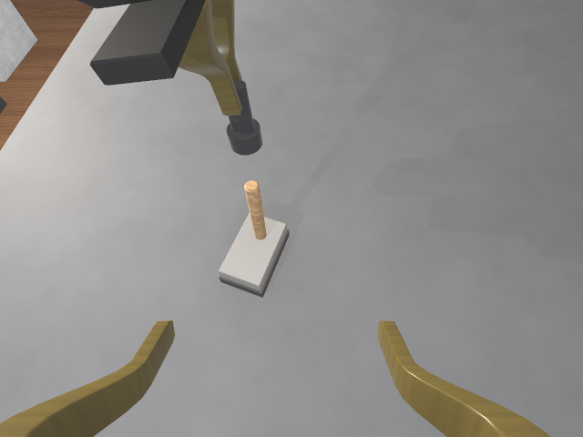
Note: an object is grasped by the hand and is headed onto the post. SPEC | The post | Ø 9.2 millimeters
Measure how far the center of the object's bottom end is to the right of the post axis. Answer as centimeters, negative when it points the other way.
0.15
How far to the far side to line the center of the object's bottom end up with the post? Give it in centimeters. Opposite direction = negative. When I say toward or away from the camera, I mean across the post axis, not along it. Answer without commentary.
-0.63
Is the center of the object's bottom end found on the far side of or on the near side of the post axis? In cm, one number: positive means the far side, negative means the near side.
0.63
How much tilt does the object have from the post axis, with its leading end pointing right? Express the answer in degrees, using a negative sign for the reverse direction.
3
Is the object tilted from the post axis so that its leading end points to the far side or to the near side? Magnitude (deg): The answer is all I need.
1 degree to the far side
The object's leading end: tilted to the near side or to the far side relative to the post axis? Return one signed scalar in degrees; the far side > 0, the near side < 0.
1
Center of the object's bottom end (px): (246, 143)
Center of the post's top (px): (251, 185)
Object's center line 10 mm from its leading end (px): (243, 129)
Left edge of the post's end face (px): (245, 186)
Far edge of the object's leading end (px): (244, 132)
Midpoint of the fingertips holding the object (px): (235, 105)
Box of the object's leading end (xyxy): [231, 132, 262, 155]
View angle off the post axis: 39 degrees
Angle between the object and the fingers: 6 degrees
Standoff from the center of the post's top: 2.79 cm
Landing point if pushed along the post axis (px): (252, 177)
